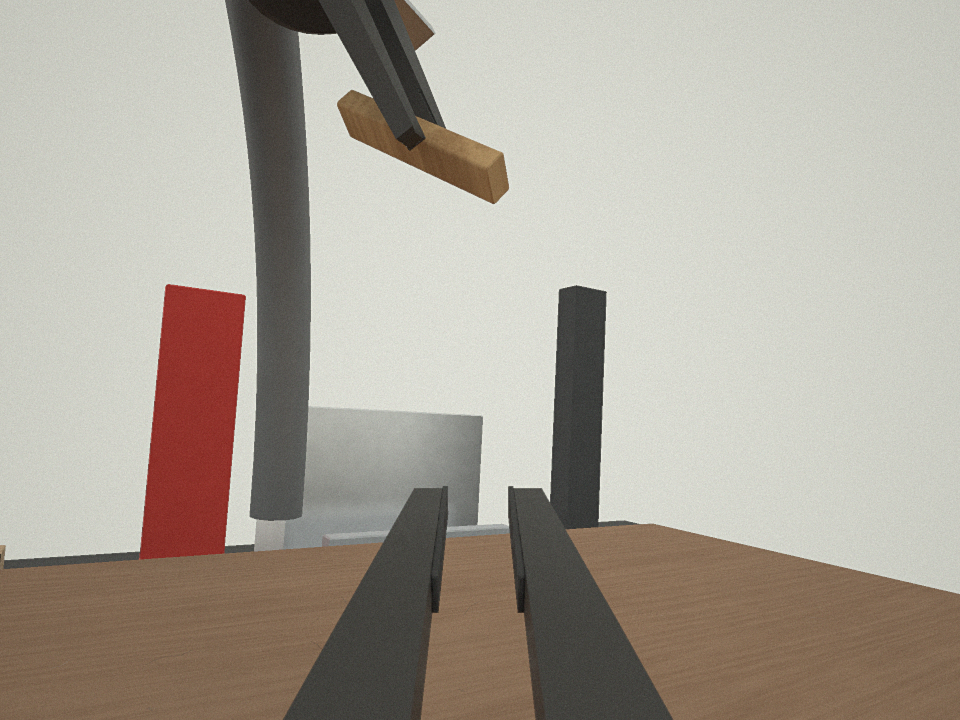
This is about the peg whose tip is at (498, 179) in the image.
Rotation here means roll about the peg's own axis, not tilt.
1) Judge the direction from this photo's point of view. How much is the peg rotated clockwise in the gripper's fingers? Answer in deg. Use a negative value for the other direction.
29

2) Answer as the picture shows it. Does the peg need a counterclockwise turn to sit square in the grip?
yes

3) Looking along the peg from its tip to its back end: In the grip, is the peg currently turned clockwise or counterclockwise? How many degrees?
clockwise, 29 deg
